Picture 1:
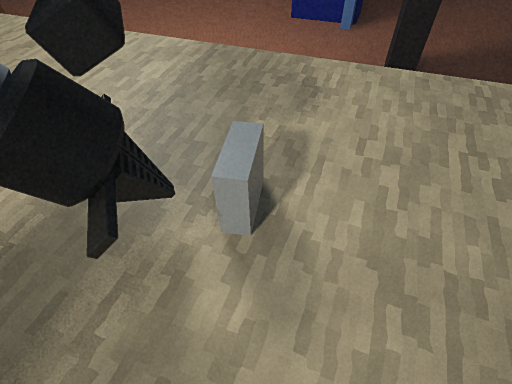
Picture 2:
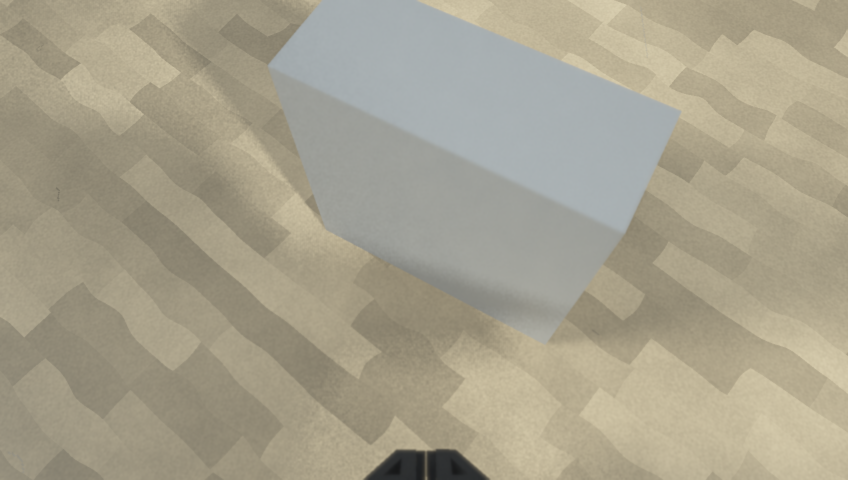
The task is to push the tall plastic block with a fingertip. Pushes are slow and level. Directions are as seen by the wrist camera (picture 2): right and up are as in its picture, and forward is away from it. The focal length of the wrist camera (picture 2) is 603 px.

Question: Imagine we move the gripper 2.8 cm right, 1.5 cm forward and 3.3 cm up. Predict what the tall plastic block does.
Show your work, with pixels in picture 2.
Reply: The push goes from (426, 460) to (573, 257).
In picture 2, it goes mostly up.
The center of mass is at (460, 185). Projected to the push's height, it's at (459, 189).
The push's line passes right of the center of mass.
Pushing up, right of the center of mass, turns it counterclockwise.
Answer: It slides, and turns counterclockwise by about 15° (seen from above).

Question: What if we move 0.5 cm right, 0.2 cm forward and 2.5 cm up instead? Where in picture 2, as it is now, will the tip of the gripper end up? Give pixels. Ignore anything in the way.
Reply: (455, 310)

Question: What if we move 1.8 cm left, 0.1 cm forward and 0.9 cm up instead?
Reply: (319, 401)
